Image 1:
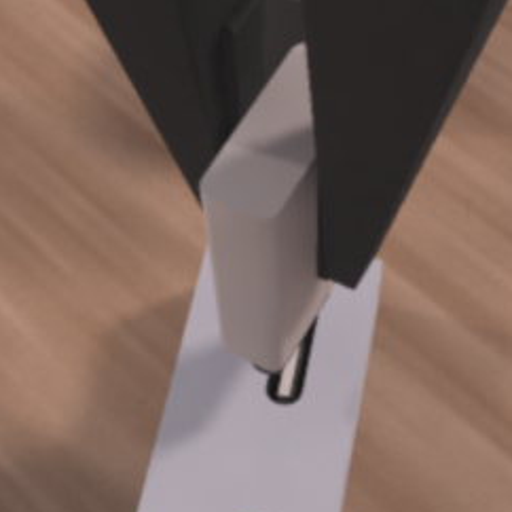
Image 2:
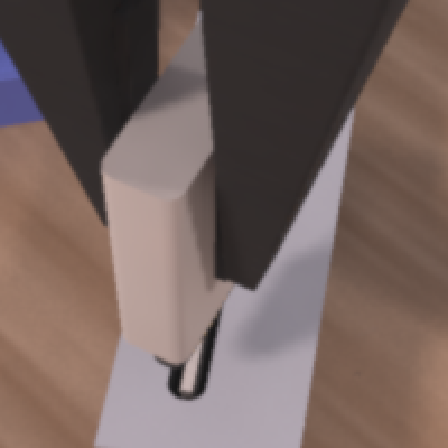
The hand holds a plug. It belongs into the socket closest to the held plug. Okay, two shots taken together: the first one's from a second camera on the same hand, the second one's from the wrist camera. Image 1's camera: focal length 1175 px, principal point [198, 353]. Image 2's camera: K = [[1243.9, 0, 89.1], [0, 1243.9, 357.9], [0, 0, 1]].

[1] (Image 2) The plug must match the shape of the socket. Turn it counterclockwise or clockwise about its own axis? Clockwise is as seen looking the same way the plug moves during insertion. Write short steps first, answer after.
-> Across its tip, its midline runs from [178, 307] to [212, 322]
Matched to the socket, that would run from [176, 312] to [214, 317]
So it's rolled about 18° clockwise
Answer: counterclockwise
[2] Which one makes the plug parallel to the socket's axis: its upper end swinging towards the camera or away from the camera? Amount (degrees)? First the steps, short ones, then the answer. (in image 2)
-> If it were straight, the plug would be seen about 30° from end-on
It's seen about 30° from end-on
Its upper end leans 30 - 30 = 0°
Answer: 0 degrees
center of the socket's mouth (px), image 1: [292, 350]
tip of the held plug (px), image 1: [291, 324]
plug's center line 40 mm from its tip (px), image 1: [286, 161]
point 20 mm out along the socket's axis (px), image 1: [290, 284]
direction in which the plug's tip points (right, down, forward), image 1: [0.08, 0.47, 0.88]
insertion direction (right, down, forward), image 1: [0.08, 0.47, 0.88]
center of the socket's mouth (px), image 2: [195, 343]
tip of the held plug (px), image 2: [195, 314]
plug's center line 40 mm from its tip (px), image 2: [192, 140]
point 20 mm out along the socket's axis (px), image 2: [194, 272]
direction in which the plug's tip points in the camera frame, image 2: [0.08, 0.47, 0.88]
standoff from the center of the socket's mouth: 8.5 mm
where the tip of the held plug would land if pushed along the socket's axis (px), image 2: [195, 343]
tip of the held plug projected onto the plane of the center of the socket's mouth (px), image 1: [292, 350]
